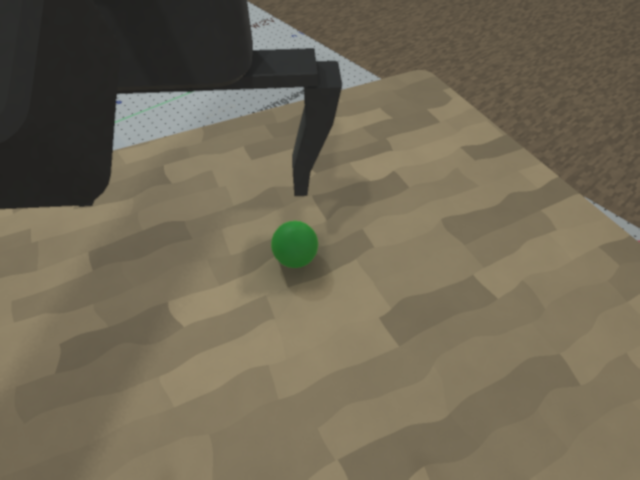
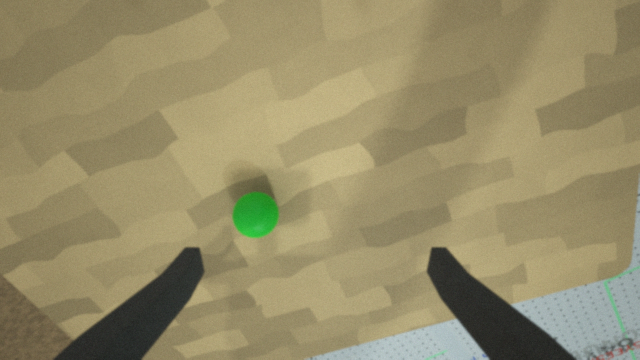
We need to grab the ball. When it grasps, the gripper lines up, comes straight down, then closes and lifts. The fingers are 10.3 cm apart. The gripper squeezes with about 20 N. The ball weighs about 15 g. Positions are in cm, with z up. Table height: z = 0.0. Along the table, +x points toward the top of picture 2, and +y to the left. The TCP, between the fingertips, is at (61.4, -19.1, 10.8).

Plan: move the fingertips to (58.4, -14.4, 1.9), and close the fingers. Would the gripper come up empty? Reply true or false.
false

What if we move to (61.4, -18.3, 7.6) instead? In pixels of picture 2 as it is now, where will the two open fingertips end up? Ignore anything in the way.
(210, 221) and (393, 221)

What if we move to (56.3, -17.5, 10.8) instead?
(187, 337) and (383, 336)

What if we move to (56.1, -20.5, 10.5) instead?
(248, 334) and (437, 333)

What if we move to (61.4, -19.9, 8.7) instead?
(232, 233) and (428, 233)

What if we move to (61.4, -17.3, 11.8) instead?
(152, 276) and (396, 275)

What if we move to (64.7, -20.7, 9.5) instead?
(237, 181) and (465, 182)

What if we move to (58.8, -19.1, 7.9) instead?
(228, 262) and (403, 262)
